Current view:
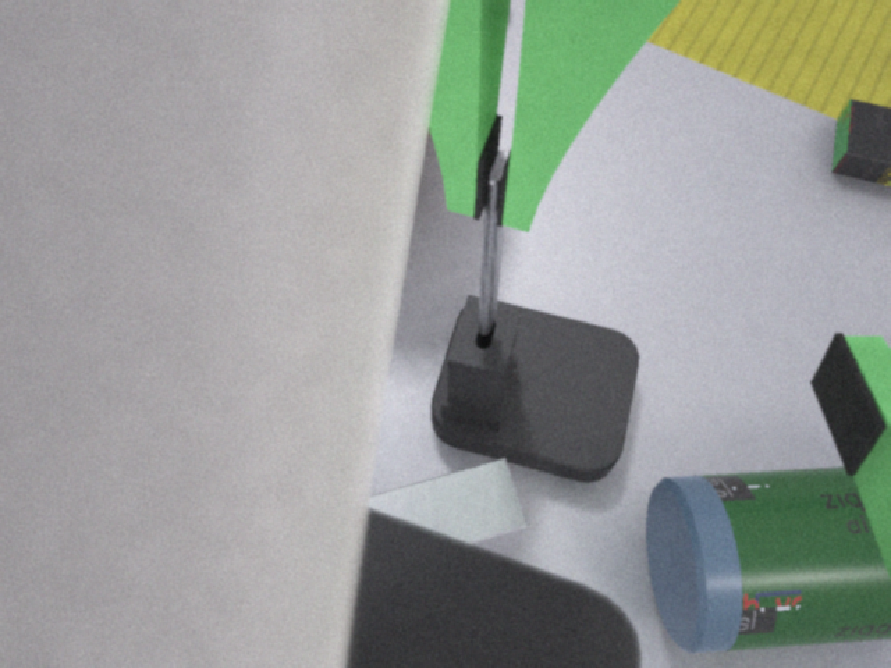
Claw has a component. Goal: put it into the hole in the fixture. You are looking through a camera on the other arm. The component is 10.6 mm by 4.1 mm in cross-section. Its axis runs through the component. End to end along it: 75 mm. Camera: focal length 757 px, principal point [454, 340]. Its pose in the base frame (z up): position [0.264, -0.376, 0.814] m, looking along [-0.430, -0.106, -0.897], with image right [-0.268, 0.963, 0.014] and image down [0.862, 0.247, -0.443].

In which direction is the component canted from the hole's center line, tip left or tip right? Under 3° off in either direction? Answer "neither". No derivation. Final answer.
neither
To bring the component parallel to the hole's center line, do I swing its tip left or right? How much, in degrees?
left, 1°
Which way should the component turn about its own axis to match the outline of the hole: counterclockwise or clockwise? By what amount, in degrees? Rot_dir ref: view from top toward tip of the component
counterclockwise, 3°
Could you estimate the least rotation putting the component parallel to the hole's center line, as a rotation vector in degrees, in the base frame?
[-1, 0, 0]
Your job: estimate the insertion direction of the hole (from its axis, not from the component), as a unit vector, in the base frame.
[0.00, 0.00, -1.00]
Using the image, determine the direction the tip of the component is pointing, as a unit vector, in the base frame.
[0.01, 0.02, -1.00]
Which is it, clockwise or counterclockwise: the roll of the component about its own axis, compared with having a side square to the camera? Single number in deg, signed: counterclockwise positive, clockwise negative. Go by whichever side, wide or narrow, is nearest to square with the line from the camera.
-13
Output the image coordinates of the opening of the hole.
[485, 333]
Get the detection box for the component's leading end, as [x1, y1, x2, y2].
[480, 309, 493, 333]
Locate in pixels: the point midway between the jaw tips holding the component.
[496, 201]
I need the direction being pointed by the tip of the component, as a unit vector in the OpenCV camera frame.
[0.00, 0.45, 0.89]
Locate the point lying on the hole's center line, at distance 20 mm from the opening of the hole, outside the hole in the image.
[489, 303]
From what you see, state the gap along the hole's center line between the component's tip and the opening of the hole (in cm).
0.83 cm
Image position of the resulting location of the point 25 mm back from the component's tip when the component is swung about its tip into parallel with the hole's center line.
[491, 281]
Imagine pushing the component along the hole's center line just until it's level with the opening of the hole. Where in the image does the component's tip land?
[485, 333]
